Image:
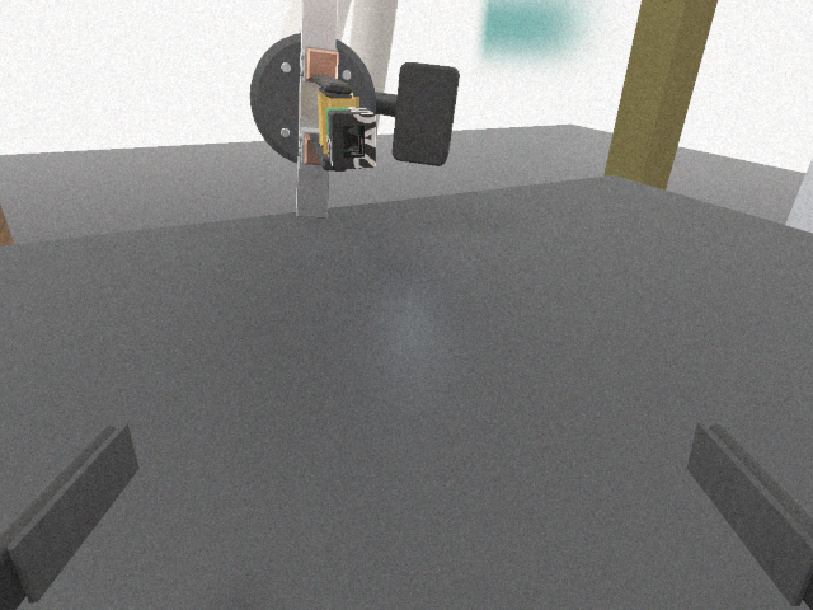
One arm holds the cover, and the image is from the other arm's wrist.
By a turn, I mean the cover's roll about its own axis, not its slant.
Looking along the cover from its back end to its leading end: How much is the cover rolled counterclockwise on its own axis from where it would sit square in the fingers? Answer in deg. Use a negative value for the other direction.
-5

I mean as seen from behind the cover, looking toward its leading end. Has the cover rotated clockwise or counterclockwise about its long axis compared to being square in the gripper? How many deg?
Clockwise, 5°

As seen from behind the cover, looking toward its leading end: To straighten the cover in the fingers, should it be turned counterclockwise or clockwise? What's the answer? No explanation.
Counterclockwise
